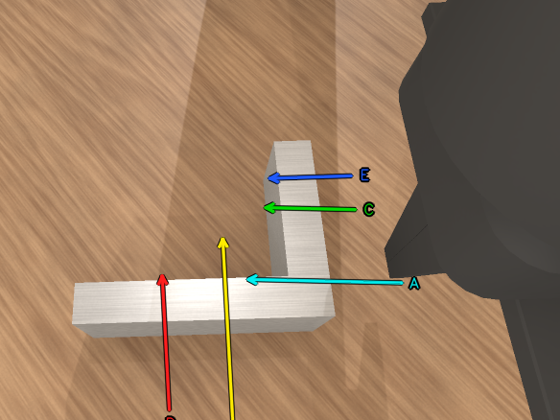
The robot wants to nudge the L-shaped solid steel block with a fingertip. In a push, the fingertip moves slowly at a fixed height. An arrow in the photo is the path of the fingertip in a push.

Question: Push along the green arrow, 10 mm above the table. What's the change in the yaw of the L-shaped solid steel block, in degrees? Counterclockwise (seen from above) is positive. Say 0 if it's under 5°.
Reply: 13
